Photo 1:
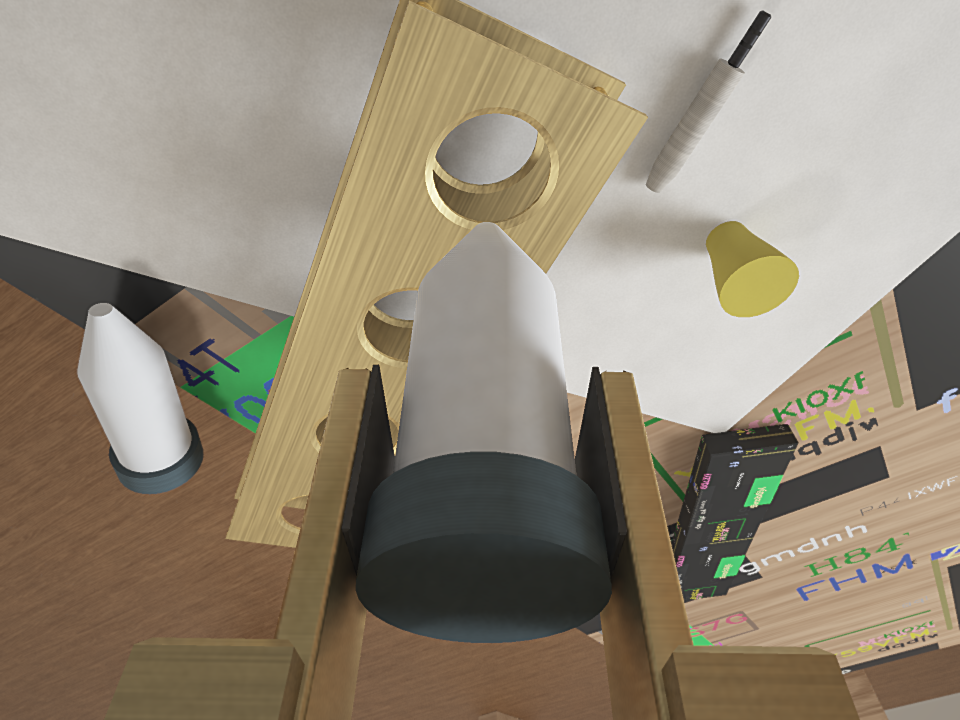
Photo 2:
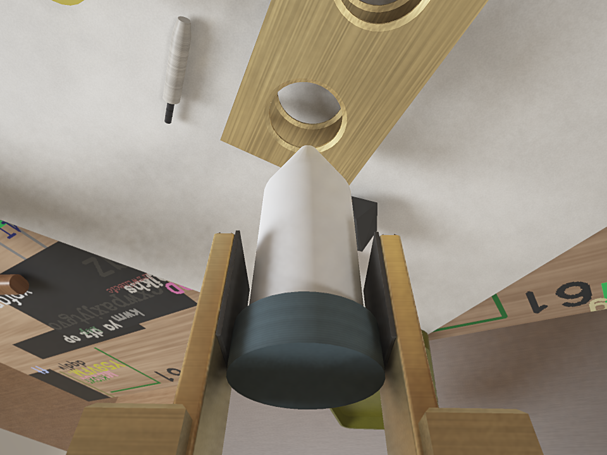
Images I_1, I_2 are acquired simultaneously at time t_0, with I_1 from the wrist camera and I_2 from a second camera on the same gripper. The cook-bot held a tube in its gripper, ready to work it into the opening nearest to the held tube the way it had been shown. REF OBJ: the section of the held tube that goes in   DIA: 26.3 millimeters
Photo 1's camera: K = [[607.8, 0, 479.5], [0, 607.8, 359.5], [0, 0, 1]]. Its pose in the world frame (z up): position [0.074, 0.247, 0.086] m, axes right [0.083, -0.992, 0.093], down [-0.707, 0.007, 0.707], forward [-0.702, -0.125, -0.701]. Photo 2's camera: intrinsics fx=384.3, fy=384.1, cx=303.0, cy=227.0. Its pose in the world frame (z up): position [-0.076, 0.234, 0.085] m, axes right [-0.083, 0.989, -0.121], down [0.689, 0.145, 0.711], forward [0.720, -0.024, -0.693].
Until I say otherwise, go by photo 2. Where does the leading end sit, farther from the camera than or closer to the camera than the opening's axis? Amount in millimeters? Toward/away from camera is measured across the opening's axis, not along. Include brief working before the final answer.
Photo 2: leading end at [307, 153], opening at [305, 118]
Photo 1: leading end at [486, 235], opening at [492, 174]
Let g be the gap along the axis, d the offset away from photo 2's camera, and s the offset to the right in photo 2
s ≈ 3.6 mm
In photo 2 it looks 10.8 mm out along the axis: 0.51 g + 0.86 d - 0.02 s = 10.8
In photo 1 it looks 11.9 mm out along the axis: 0.48 g - 0.81 d - 0.33 s = 11.9
Solving: g = 24.3 mm, d = -1.8 mm
Answer: 1.8 mm closer
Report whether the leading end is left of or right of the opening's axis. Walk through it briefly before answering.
Leading end at [307, 153], opening at [305, 118]
Gap along the axis ≈ 24.3 mm
Pushed straight in, it lands at [314, 117]
Its miss has a component of 9.2 px right
Scale that way ≈ 2.57 px/mm
Offset = 9.2 / 2.57 = 3.6 mm
Answer: Right
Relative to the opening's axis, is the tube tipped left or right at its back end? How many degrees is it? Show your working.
Leading end at [307, 153]
50 mm back along its center line: [306, 267]
If it were straight, that would be at [285, 266]
The difference has a component of 20.7 px right
At about 3.95 px/mm, that's 20.7 / 3.95 = 5.2 mm
Its back end leans asin(5.2 / 50) = 6° that way, so its leading end points left
Answer: 6 degrees right
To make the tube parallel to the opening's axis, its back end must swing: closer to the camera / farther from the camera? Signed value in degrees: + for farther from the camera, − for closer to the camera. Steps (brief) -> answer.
Leading end at [307, 153]
50 mm back along its center line: [306, 267]
If it were straight, that would be at [285, 266]
The difference has a component of 2.8 px closer to the camera
At about 2.44 px/mm, that's 2.8 / 2.44 = 1.1 mm
Its back end leans asin(1.1 / 50) = 1° that way, so its leading end points farther from the camera
Answer: 1
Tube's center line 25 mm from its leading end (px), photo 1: [486, 311]
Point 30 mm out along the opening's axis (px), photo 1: [508, 245]
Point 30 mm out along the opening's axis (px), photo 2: [294, 164]
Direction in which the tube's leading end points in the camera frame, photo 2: [0.01, -0.71, 0.70]
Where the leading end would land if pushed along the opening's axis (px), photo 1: [476, 178]
